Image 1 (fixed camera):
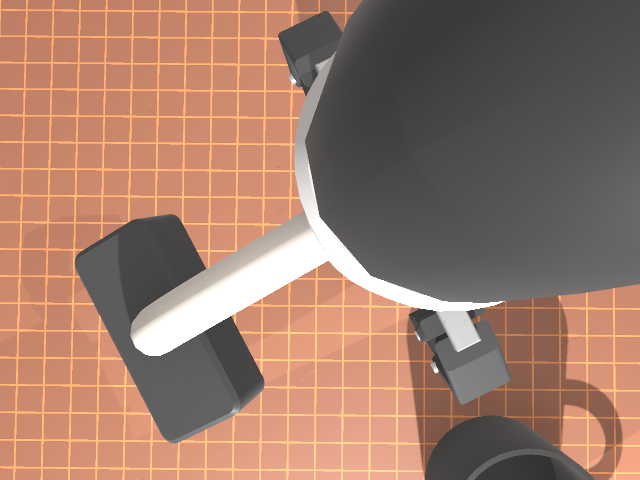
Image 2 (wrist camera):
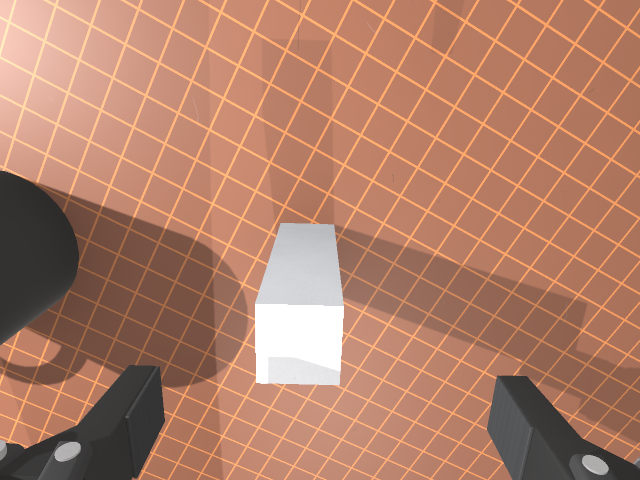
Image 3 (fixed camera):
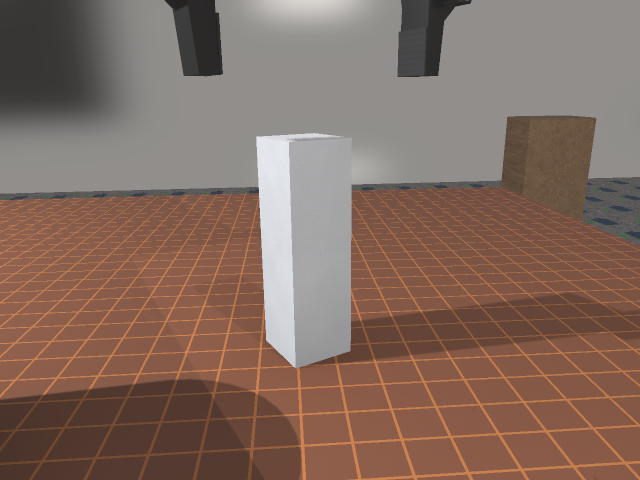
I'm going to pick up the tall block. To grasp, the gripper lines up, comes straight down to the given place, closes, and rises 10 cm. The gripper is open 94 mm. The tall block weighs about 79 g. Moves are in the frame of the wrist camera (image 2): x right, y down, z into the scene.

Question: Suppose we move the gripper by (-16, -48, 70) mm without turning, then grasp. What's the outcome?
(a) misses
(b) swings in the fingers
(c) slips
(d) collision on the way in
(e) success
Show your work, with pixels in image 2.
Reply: Open fingertips: (184, 230) and (393, 237)
Their height above the table: 42 mm
Way in: clear.
The fingers overlap it by 57 mm from their tips.
Width at the pads: 32 mm
Once gripped, the pads press on it about 10° from head-on.
Weight: about 79 g
Center of mass: (303, 286), 15 mm horizontally from the middle of where it's gripped
The pads can hold that.
Answer: e

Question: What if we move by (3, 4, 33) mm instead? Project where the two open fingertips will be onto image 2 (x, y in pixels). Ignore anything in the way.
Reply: (204, 373) and (462, 380)

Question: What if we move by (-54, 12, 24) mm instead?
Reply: (29, 403) and (306, 411)

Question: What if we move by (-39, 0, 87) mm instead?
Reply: (147, 329) and (340, 335)

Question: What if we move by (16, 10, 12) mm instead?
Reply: (228, 410) and (526, 418)

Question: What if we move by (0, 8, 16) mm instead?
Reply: (181, 399) and (471, 407)

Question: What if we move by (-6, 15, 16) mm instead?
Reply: (161, 422) and (453, 429)
